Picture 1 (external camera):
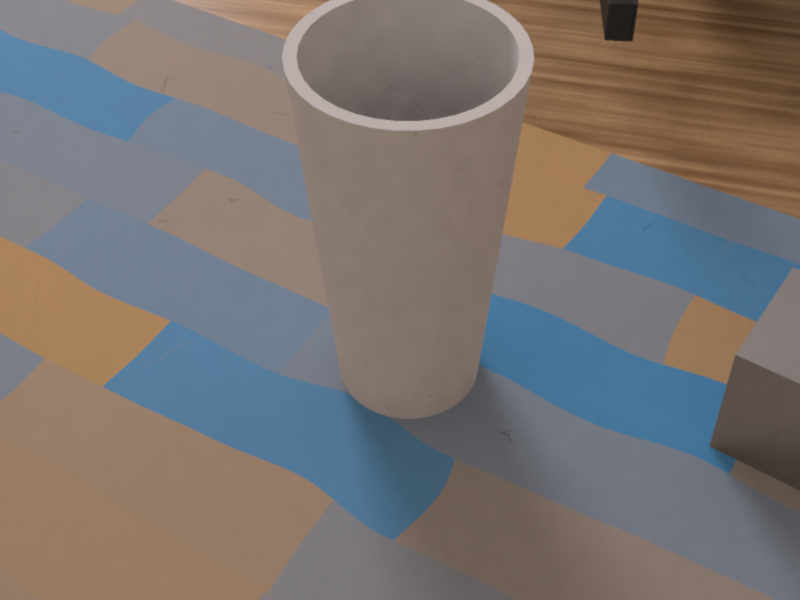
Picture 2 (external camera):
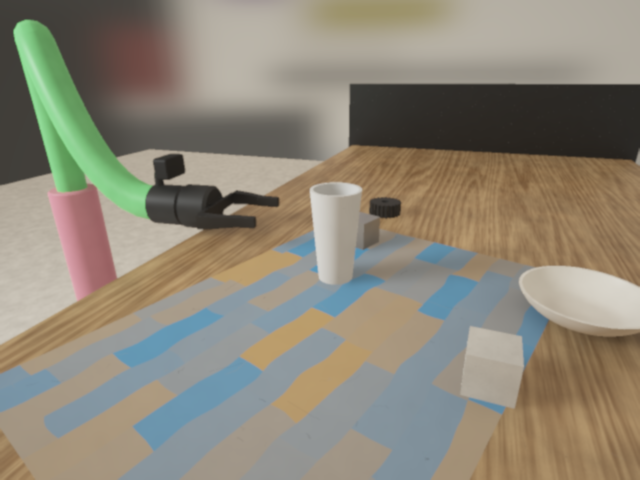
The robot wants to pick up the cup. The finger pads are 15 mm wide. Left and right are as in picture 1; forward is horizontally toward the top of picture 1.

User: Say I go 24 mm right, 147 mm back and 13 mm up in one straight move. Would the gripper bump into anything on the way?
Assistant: No
